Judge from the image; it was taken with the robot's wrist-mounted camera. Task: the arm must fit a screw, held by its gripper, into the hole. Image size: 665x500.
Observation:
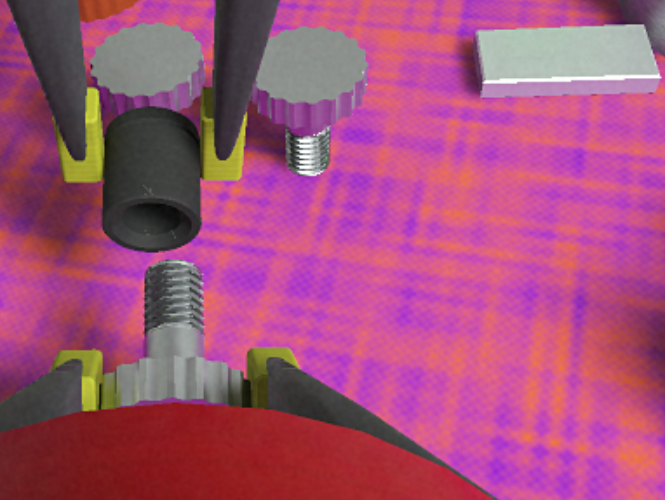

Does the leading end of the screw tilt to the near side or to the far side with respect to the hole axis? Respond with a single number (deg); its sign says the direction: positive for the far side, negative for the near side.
0

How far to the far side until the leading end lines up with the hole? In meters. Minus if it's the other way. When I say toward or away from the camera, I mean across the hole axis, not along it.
0.0002

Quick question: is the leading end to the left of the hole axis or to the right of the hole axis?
Right

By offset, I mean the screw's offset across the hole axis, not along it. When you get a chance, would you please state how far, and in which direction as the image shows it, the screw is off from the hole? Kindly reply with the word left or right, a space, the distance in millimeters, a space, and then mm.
right 4.4 mm

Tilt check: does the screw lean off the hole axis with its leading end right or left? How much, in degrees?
0 deg
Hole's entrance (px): (151,226)
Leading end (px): (173,273)
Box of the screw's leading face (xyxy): [144, 258, 202, 288]
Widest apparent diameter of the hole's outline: 60 px
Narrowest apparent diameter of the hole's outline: 34 px
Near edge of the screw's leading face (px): (173,258)
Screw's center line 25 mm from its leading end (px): (174,388)
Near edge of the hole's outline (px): (151,208)
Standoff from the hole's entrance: 0.0115 m
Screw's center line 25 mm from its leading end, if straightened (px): (174,388)
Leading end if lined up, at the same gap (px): (151,274)
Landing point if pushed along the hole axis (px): (173,225)
